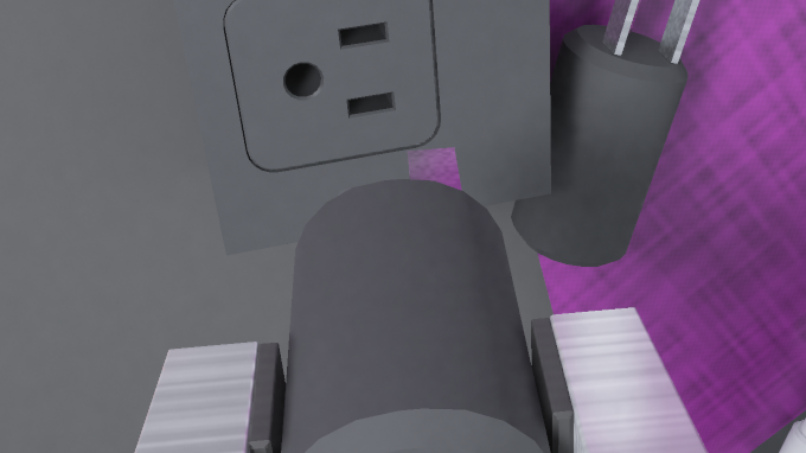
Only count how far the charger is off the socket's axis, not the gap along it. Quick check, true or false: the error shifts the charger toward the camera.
True
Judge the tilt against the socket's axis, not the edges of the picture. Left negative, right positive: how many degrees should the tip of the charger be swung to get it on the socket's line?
-10°
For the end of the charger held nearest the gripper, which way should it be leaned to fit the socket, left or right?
right
